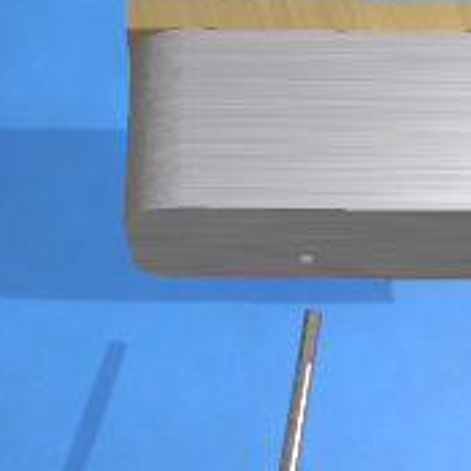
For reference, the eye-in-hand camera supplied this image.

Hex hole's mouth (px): [308, 258]
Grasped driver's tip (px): [313, 311]
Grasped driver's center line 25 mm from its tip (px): [291, 453]
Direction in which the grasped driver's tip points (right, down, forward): [0.21, -0.90, 0.38]
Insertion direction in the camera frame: [0.01, -0.96, 0.29]

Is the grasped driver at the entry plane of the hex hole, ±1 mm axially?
No
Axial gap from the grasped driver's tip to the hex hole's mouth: 9.8 mm
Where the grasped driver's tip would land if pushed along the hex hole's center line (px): [311, 258]

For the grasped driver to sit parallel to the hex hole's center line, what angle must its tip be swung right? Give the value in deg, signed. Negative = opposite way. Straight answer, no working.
-11

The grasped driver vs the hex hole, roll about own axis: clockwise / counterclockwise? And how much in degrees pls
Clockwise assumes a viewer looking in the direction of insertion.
Unclear from this view: somewhere between 34 degrees clockwise and 37 degrees counterclockwise. I'd look again from closer, or from another side.

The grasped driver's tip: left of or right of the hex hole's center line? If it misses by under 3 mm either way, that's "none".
none

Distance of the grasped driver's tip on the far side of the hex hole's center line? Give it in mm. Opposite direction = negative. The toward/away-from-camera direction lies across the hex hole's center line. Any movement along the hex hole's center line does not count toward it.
-0.2

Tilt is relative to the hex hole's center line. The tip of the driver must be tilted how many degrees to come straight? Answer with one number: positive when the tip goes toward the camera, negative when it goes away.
+8°

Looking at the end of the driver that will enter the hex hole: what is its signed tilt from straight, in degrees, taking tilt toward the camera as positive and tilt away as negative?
-8°
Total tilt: 13 degrees
